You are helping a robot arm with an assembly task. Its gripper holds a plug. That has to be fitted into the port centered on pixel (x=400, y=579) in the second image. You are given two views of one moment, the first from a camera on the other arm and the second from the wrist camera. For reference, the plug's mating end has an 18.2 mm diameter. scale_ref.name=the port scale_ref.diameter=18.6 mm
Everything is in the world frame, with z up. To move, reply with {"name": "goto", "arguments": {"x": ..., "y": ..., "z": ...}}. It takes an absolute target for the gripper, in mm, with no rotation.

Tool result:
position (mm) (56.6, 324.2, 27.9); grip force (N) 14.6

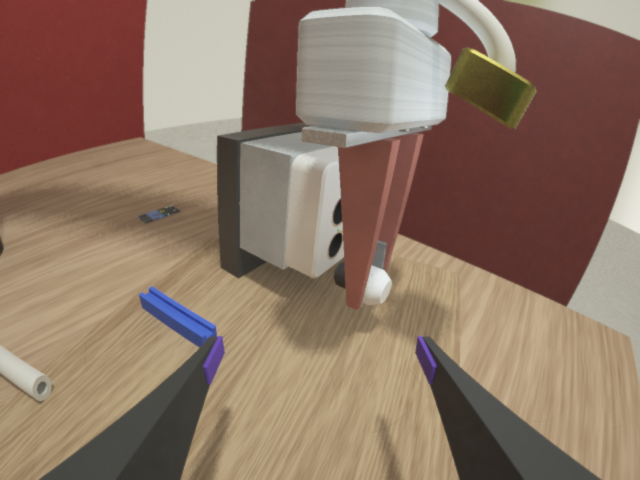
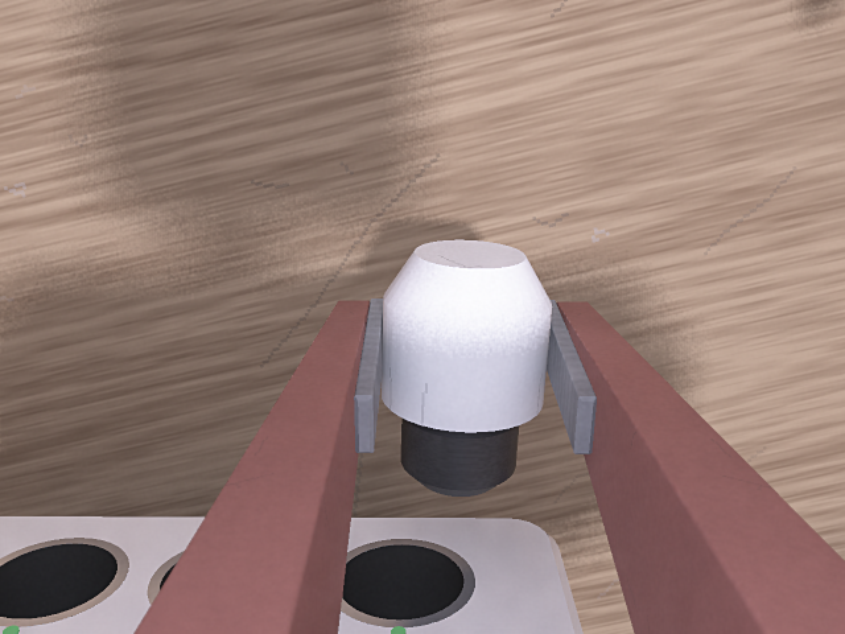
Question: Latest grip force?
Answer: 14.6 N
